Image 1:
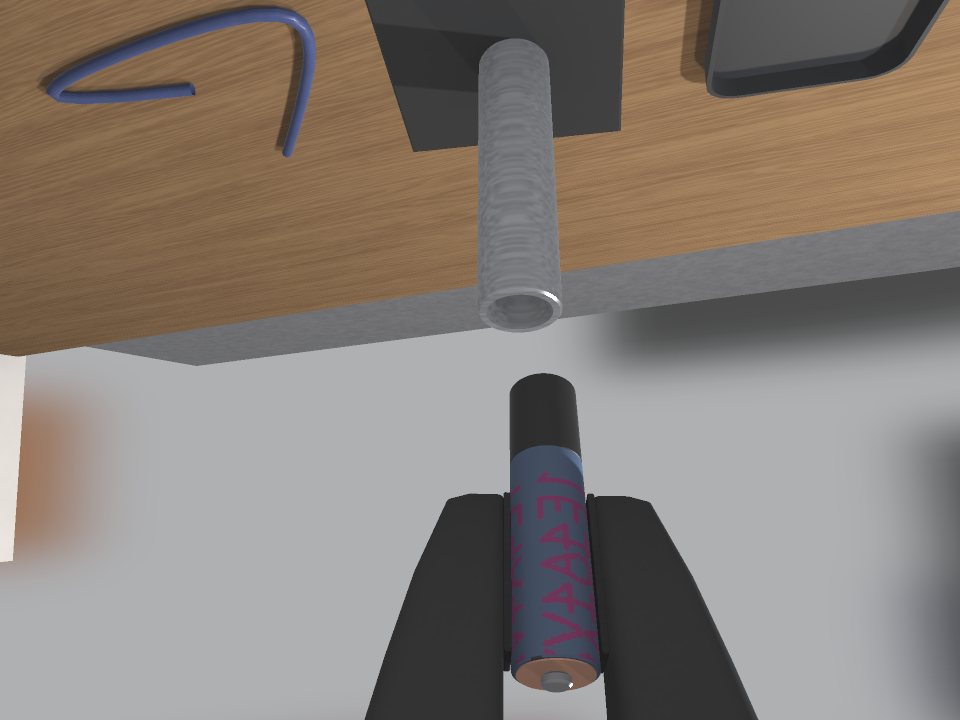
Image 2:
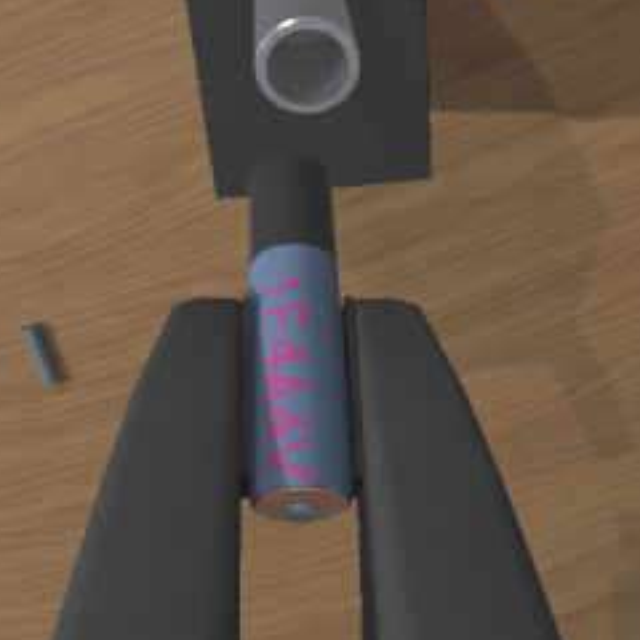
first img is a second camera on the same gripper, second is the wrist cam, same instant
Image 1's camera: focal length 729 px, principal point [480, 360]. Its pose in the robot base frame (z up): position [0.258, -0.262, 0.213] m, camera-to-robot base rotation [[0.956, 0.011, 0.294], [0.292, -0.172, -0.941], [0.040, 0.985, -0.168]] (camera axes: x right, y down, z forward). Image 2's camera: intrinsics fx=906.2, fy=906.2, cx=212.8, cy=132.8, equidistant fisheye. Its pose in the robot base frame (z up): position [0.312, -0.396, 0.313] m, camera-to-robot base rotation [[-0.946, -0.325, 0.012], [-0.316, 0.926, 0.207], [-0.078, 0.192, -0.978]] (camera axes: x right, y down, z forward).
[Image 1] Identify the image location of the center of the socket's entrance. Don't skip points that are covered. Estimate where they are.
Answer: [519, 312]
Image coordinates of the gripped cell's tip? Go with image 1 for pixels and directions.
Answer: [542, 393]
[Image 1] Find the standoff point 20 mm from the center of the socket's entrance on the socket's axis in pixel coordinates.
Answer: [522, 415]
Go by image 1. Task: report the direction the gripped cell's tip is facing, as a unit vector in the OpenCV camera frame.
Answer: [0.02, -0.72, 0.70]
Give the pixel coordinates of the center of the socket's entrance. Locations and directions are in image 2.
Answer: [307, 67]
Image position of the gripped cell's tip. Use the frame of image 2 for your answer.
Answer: [290, 180]
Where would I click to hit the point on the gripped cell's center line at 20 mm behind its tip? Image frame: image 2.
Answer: [295, 311]
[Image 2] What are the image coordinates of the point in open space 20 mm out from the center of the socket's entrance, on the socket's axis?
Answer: [316, 134]
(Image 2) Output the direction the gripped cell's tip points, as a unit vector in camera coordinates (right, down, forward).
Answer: [0.02, -0.72, 0.70]
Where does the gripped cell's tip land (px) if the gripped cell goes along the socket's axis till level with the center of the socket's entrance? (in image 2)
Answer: [285, 111]
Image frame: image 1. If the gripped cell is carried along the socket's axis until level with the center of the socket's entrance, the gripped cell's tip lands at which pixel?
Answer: [538, 290]
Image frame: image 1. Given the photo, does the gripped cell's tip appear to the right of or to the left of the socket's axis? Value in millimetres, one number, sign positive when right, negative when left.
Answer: 3.4
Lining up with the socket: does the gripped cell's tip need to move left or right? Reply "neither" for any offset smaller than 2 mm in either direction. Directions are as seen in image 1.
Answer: Left
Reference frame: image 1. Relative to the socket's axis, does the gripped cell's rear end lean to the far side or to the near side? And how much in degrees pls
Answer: 17 degrees to the near side
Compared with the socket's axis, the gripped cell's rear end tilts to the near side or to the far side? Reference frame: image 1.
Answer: Near side
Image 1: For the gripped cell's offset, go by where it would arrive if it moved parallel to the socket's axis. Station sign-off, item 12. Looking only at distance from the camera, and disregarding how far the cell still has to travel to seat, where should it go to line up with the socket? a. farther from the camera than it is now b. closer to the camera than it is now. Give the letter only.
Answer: a
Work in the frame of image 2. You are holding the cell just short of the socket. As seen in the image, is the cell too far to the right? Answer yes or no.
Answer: No
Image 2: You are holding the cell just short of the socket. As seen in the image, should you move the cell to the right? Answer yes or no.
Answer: Yes
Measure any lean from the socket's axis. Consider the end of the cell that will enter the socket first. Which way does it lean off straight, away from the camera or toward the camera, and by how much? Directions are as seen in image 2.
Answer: Toward the camera, 17°
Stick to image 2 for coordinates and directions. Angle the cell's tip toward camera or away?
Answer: away
